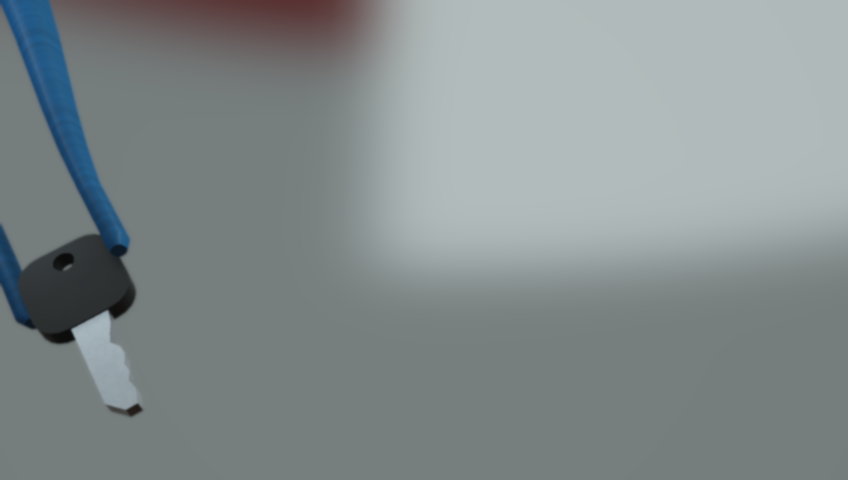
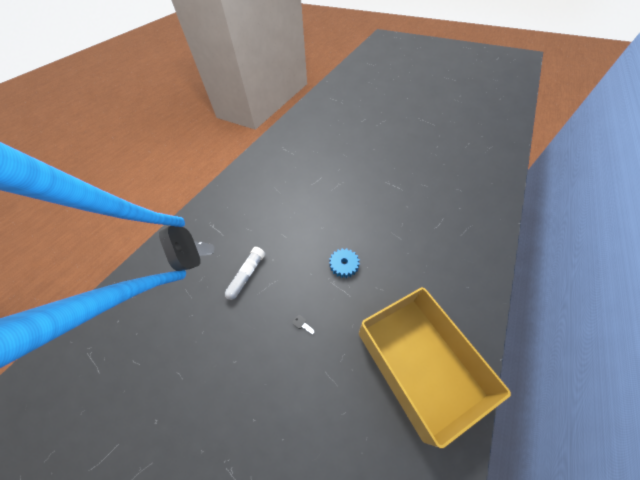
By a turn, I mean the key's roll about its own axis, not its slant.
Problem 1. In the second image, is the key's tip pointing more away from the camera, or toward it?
Away
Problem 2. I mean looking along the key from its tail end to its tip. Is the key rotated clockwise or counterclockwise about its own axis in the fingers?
Counterclockwise
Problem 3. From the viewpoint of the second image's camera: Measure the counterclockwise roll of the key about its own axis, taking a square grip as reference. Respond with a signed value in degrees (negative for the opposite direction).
19.4
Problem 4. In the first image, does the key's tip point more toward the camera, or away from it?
Toward
